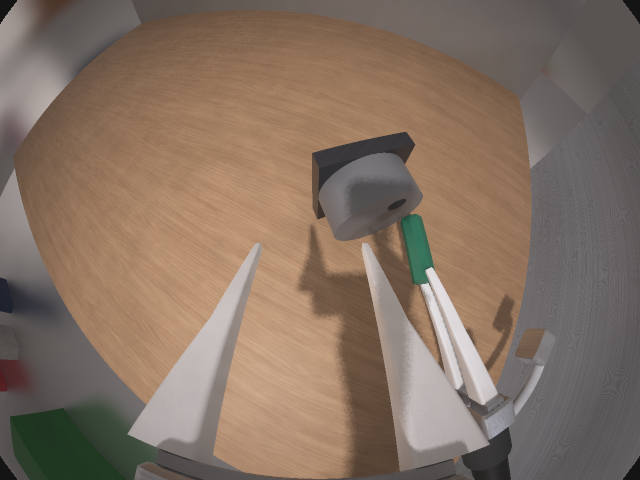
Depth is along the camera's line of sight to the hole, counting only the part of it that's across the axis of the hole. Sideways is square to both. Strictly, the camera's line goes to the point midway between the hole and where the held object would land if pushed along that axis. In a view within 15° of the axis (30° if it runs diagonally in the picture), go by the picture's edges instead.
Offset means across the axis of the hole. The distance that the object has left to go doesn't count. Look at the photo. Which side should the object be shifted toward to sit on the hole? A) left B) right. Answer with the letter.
A

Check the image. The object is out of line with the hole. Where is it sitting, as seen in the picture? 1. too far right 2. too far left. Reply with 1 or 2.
1

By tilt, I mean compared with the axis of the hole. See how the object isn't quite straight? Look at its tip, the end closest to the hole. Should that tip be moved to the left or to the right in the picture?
Left

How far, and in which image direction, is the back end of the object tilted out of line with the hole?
12° to the left

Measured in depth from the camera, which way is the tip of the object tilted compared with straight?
Away from the camera
